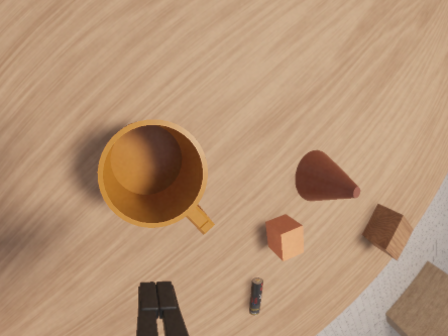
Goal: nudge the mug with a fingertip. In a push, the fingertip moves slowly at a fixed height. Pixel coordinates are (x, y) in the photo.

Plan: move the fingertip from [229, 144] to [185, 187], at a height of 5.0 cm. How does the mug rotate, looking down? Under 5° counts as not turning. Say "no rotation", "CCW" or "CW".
CW
